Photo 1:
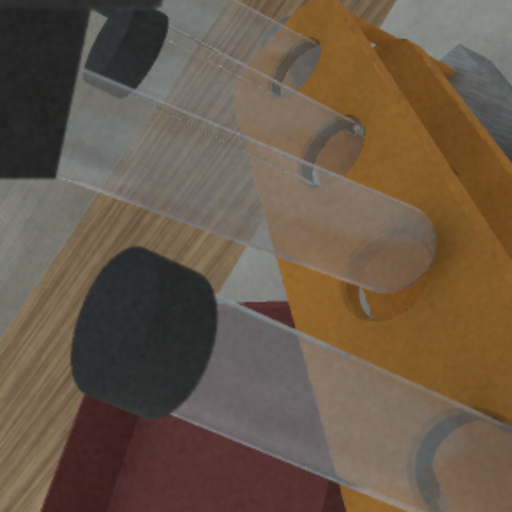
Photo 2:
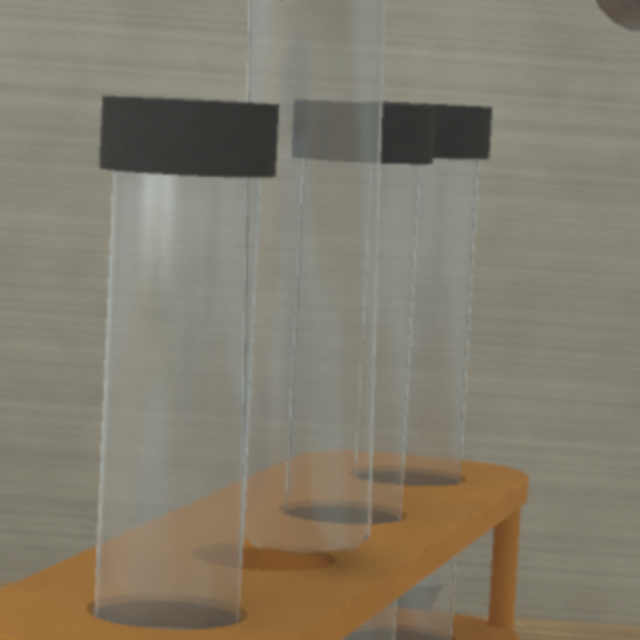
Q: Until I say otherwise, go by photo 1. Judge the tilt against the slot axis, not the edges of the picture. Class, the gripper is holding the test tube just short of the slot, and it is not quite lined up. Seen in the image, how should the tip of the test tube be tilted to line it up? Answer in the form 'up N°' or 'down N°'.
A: down 4°

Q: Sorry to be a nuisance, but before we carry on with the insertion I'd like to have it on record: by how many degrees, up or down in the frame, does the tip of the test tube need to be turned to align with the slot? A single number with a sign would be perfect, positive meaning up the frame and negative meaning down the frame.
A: -4°

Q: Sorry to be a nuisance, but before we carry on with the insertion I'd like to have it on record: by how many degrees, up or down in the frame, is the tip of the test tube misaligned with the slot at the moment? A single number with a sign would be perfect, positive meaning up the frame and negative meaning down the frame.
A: +4°

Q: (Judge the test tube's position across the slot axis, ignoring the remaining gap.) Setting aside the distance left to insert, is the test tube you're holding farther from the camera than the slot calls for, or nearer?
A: Nearer

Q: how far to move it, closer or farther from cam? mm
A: farther, 2.1 mm

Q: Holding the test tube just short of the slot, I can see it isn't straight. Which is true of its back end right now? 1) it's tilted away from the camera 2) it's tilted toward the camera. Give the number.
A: 2

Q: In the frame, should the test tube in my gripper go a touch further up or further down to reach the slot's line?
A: down

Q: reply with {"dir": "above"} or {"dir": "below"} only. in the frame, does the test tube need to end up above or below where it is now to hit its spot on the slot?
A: {"dir": "below"}

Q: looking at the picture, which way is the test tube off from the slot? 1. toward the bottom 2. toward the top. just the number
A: 2
